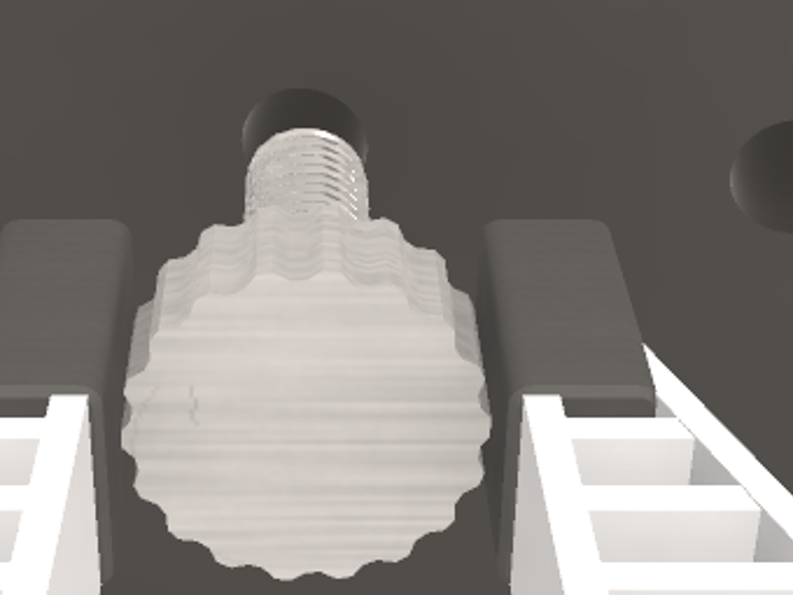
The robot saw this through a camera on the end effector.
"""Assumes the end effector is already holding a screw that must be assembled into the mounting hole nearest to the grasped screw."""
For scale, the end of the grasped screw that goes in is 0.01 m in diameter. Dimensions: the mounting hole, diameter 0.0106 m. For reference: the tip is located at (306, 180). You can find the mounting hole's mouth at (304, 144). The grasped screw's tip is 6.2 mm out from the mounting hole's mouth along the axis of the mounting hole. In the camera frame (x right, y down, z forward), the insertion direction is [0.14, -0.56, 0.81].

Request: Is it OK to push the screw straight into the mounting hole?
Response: Not yet. Tilt the screw's rear end 7° to the left and 6° further from the camera, pivoting on its tip. Shift the screw 1.0 mm to the left. Then guide it straight in.

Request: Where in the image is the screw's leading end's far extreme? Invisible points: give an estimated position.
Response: (292, 231)

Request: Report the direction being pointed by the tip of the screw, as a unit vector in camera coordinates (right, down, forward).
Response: [0.00, -0.51, 0.86]

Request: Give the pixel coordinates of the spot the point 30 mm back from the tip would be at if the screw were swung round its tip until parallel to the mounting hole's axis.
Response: (243, 403)

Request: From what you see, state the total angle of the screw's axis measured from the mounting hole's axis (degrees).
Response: 9°
